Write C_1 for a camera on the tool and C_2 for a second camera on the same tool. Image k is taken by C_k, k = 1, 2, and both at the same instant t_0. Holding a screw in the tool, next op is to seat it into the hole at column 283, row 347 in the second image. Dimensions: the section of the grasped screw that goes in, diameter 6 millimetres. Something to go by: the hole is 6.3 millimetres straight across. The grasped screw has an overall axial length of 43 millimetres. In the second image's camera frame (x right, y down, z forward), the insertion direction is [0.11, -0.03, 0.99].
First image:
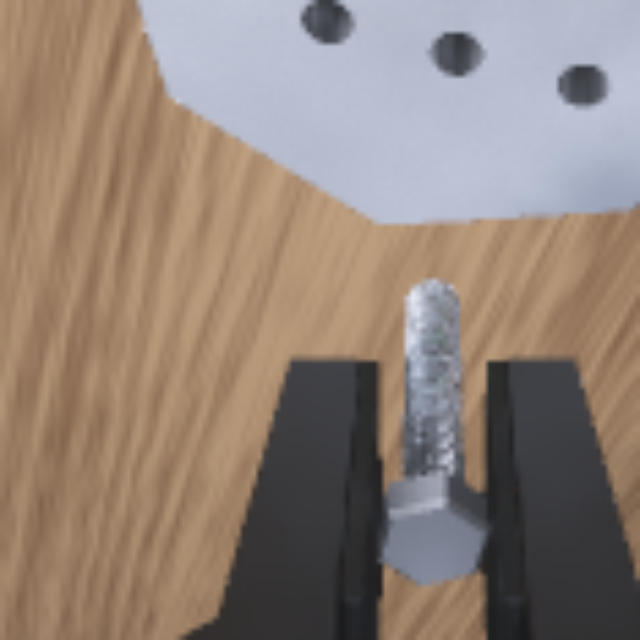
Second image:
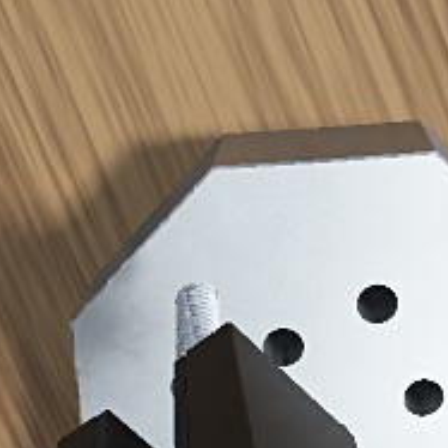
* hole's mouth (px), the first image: (456, 54)
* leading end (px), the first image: (432, 301)
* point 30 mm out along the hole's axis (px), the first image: (432, 223)
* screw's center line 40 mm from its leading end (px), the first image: (433, 527)
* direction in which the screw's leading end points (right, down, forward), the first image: [0.00, -0.33, 0.95]
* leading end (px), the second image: (197, 299)
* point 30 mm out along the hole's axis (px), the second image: (279, 422)
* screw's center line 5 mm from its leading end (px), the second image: (198, 320)
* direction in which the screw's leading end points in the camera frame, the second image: [0.01, -0.29, 0.96]
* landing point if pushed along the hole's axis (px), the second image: (208, 254)
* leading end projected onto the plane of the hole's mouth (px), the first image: (449, 173)
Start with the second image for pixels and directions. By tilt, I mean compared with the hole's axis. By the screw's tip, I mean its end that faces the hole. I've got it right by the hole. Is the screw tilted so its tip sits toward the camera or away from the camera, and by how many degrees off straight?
Tip toward the camera, 14°
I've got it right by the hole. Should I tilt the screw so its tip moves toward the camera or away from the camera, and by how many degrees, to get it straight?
Tip away from the camera, 14°
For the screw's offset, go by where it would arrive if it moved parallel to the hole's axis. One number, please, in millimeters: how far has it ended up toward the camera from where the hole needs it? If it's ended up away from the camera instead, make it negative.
+13 mm
